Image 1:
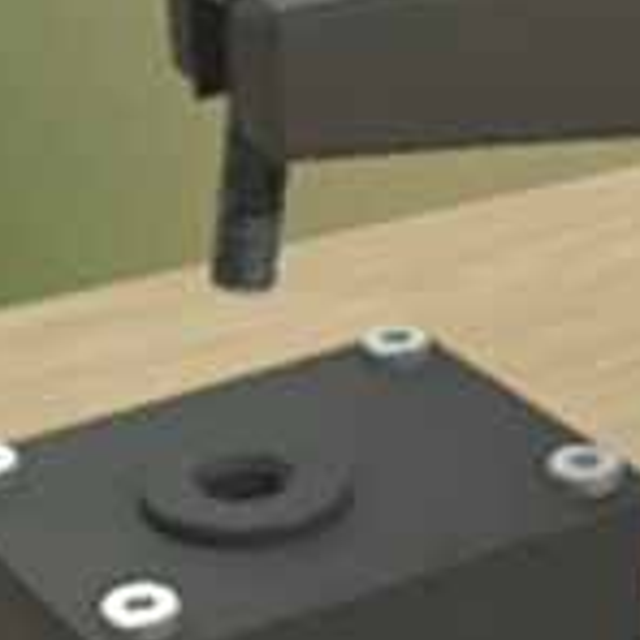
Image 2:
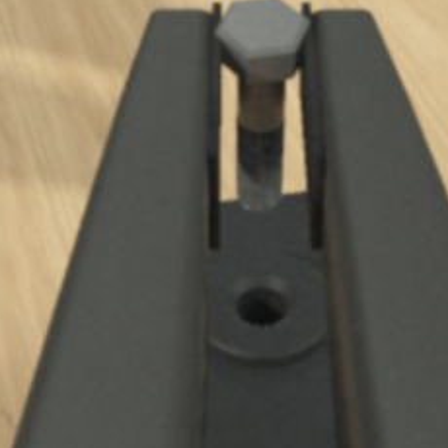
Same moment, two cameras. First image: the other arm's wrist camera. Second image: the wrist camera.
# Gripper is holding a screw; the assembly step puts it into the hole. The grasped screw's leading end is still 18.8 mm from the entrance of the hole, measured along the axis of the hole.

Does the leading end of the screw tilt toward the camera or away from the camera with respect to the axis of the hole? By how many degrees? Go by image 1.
toward, 3.0 degrees
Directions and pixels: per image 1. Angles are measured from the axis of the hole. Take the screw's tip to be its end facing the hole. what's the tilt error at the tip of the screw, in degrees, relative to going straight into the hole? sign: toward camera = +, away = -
+3.0°
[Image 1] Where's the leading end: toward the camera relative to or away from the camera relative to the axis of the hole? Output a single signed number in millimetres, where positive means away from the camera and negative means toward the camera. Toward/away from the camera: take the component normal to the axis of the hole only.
-0.3
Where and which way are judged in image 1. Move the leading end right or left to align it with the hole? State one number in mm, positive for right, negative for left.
-0.9
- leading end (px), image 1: x=242, y=282
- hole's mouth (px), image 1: x=244, y=476
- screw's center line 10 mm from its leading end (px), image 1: x=254, y=170
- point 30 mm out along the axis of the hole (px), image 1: x=222, y=158
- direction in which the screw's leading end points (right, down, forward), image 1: [-0.10, 0.89, 0.44]
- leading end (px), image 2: x=259, y=193
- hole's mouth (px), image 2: x=261, y=300
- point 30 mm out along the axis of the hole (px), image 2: x=264, y=117
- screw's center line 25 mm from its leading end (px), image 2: x=262, y=49
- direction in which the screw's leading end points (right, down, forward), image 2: [0.00, 0.80, 0.60]
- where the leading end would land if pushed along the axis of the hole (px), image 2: x=257, y=304
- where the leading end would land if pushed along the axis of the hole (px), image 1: x=254, y=477
